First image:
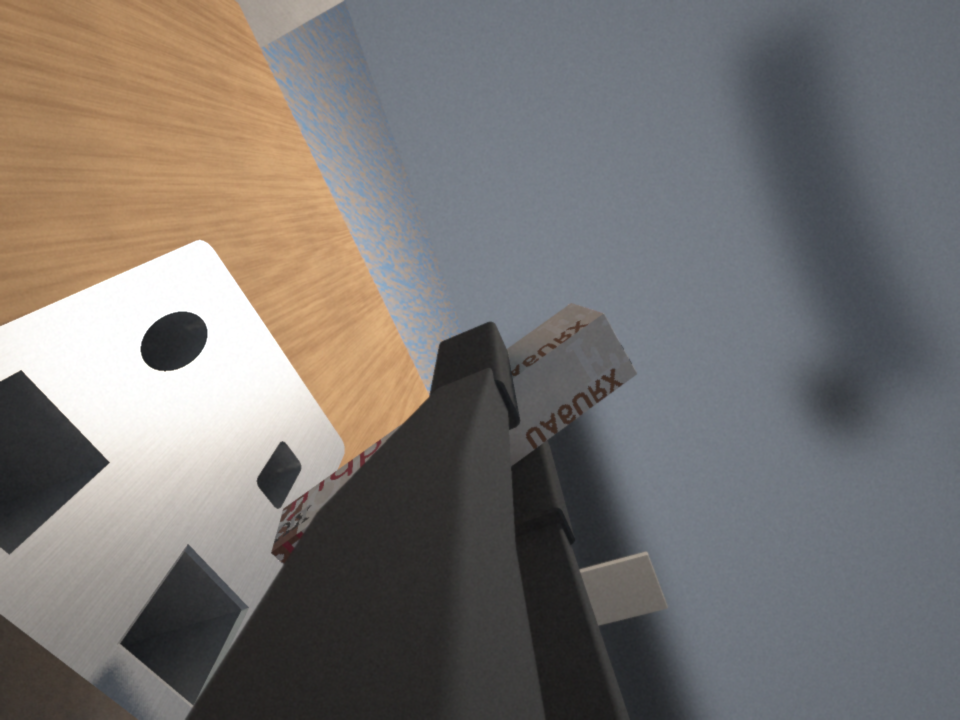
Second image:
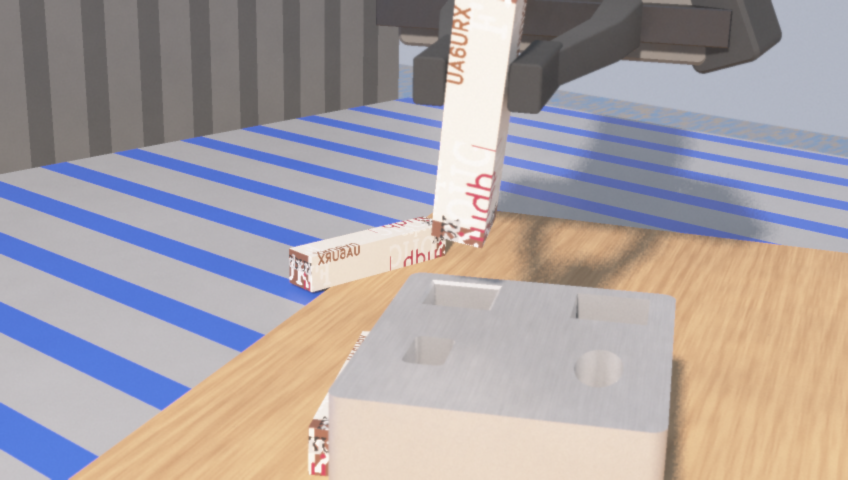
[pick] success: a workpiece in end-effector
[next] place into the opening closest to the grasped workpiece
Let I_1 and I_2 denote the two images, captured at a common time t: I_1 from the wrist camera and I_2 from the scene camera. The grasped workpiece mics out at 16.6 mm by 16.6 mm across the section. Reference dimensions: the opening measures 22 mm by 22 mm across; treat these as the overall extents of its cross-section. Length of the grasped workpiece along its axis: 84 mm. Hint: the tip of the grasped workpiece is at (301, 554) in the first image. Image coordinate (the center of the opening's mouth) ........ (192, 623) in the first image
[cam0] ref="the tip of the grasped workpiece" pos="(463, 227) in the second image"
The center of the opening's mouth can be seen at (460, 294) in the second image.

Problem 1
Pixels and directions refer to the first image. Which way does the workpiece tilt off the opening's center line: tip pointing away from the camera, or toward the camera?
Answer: Toward
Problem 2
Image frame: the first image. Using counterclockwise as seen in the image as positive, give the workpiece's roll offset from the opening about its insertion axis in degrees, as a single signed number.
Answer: -4
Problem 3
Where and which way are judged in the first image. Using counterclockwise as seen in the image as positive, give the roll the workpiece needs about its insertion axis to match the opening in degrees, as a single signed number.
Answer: 4
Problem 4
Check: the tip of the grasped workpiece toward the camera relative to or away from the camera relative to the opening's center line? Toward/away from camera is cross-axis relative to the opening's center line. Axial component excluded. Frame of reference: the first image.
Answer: Away
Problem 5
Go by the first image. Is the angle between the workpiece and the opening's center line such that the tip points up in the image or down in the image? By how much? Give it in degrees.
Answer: 19° down
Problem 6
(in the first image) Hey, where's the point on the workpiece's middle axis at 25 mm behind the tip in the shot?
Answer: (394, 487)
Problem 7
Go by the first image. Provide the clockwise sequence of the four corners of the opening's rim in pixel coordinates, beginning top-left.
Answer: (188, 549), (245, 608), (197, 704), (123, 642)
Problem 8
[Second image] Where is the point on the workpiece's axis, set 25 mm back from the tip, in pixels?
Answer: (471, 162)
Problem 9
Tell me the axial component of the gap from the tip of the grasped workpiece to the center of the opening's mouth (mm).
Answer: 26
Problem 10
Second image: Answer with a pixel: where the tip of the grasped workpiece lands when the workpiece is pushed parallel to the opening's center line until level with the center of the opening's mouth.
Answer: (461, 304)
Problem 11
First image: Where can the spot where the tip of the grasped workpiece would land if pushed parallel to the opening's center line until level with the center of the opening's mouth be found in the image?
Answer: (208, 583)
